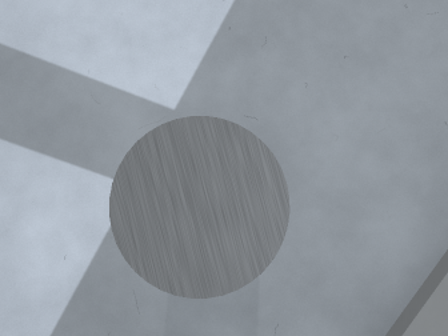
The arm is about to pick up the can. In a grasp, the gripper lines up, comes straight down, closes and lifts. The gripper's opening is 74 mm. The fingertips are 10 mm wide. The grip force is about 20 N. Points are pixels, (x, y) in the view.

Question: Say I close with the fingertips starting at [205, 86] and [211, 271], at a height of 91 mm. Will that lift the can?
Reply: Yes
